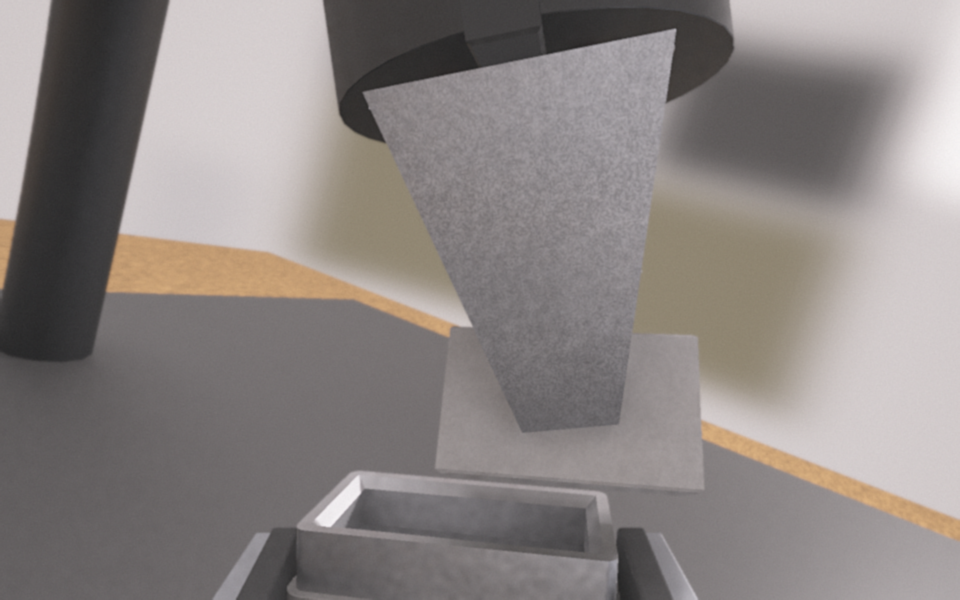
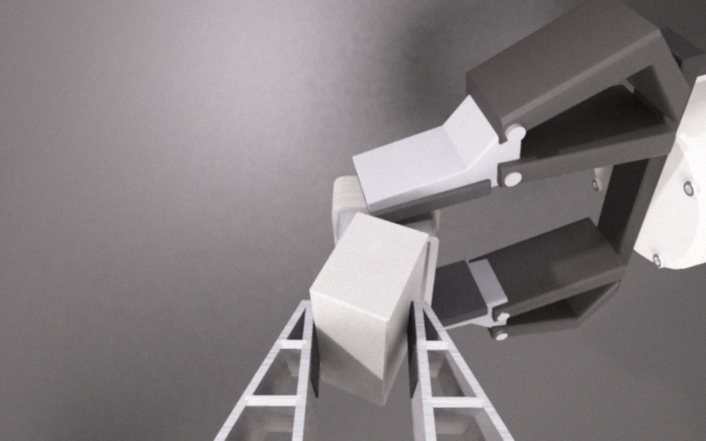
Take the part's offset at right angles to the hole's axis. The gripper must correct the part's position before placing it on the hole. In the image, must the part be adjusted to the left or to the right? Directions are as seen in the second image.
To the left
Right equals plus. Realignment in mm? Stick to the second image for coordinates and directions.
-1.2 mm
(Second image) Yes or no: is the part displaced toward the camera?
Yes
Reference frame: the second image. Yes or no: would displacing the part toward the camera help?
No
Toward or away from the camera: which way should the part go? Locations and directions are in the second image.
Away from the camera
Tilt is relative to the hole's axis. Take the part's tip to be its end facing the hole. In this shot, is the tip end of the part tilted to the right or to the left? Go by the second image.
It's tilted to the right.
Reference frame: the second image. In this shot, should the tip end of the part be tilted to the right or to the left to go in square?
It should be tilted to the left.
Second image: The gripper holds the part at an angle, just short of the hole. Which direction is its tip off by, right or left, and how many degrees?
Right, 23 degrees
